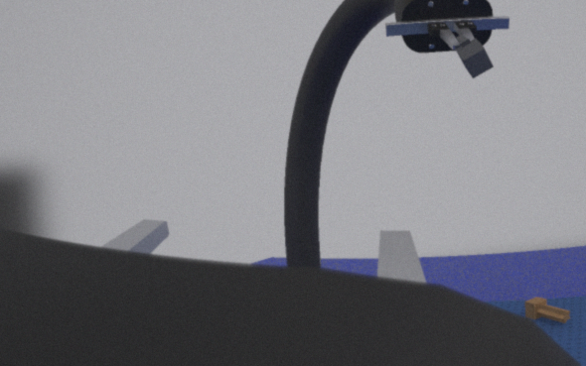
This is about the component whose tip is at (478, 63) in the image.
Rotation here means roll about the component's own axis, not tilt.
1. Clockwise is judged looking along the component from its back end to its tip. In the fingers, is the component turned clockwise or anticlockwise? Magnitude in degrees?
Clockwise, 28°

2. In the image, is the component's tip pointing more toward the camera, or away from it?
Toward
